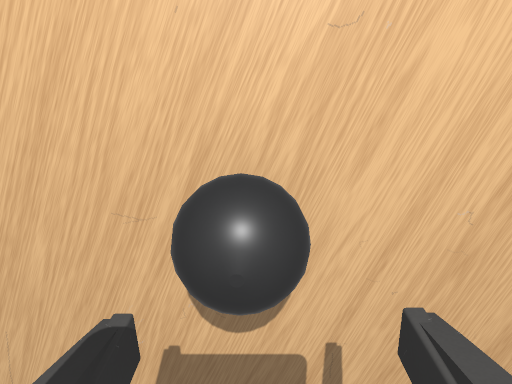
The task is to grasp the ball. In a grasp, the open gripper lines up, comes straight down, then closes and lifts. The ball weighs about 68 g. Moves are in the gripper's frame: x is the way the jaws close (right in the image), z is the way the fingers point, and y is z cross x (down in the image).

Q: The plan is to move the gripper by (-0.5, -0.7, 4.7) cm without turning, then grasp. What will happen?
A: It's held firmly, and lifts cleanly.

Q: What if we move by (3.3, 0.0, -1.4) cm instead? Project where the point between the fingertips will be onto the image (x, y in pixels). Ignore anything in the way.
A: (396, 369)

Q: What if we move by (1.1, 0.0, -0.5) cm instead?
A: (307, 344)

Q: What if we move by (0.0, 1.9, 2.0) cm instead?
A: (267, 337)

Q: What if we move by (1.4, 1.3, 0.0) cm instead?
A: (314, 369)
